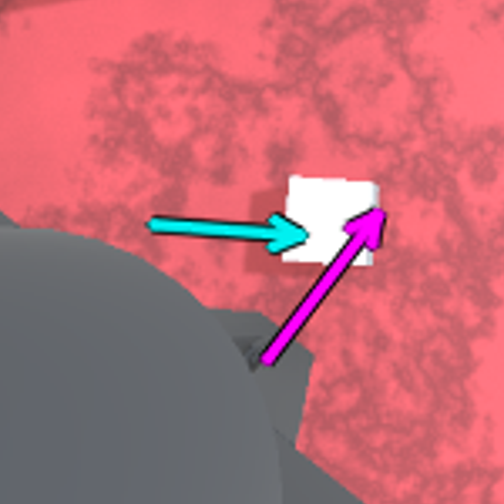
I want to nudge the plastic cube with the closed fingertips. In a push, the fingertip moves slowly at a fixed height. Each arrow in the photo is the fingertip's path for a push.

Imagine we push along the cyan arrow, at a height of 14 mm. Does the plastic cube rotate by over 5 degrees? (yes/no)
yes
